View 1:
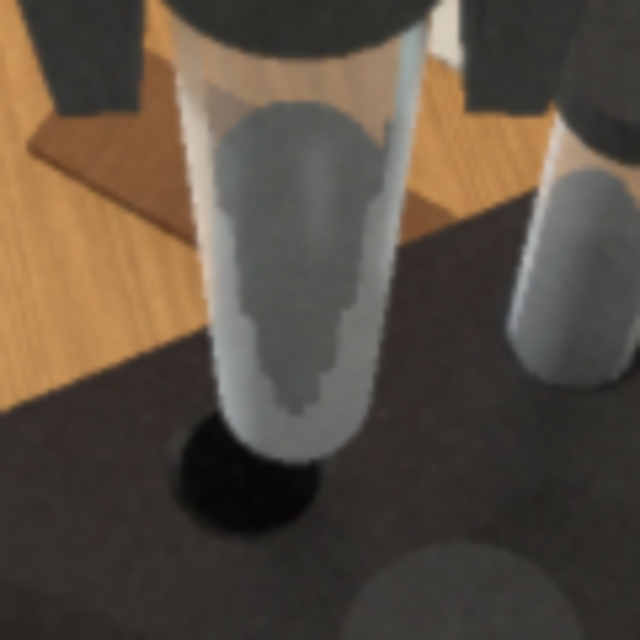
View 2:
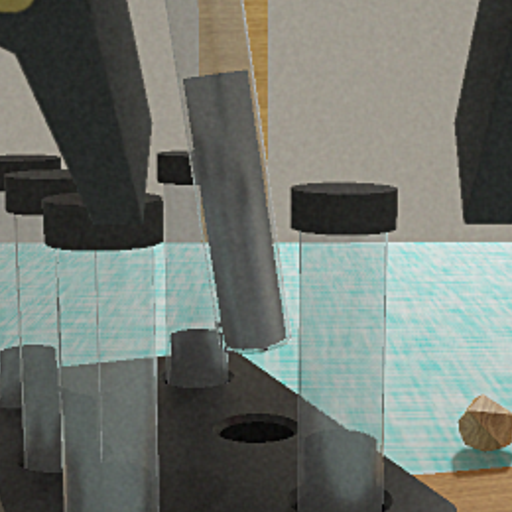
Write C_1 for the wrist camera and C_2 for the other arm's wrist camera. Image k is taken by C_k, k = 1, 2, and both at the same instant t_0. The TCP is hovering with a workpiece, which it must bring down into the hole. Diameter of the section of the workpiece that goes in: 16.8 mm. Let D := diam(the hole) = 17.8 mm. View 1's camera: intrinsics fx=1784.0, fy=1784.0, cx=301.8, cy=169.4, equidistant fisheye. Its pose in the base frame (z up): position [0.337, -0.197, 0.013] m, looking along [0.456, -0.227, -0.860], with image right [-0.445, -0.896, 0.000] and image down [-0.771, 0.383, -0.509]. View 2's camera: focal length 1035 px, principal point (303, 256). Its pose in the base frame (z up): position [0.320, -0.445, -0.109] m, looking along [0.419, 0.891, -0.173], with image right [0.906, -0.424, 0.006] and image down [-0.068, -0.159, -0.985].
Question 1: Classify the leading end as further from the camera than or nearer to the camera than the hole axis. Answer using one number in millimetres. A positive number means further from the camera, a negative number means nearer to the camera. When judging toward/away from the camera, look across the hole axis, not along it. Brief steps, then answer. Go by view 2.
View 2: leading end at (256, 345), hole at (256, 427)
View 1: leading end at (295, 390), hole at (250, 463)
Let g be the gap along the axis, d the offset away from view 2's camera, and s the offset to the right in view 2
s ≈ -0.1 mm
In view 2 it looks 18.7 mm out along the axis: 0.94 g + 0.33 d = 18.7
In view 1 it looks 5.6 mm across the axis (right is positive): -1.0 d + 0.01 s = 5.6
Solving: g = 21.9 mm, d = -5.6 mm
Answer: -5.6

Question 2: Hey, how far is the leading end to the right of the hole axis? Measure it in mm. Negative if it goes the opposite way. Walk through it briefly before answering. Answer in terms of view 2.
Leading end at (256, 345), hole at (256, 427)
Gap along the axis ≈ 21.8 mm
Pushed straight in, it lands at (256, 435)
Its miss has a component of 0.3 px to the left
Scale that way ≈ 4.24 px/mm
Offset = 0.3 / 4.24 = 0.1 mm
Answer: -0.1

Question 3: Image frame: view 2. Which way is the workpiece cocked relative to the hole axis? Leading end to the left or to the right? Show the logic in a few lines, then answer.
Leading end at (256, 345)
50 mm back along its center line: (223, 128)
If it were straight, that would be at (255, 126)
The difference has a component of 32.5 px to the left
At about 4.52 px/mm, that's 32.5 / 4.52 = 7.2 mm
Its top leans asin(7.2 / 50) = 8° that way, so its leading end points to the right
Answer: right
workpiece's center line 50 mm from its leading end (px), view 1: (297, 234)
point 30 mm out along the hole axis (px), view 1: (243, 362)
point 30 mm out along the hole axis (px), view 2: (256, 304)
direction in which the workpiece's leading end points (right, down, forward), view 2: [0.14, 0.97, 0.18]
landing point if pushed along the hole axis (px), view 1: (296, 460)
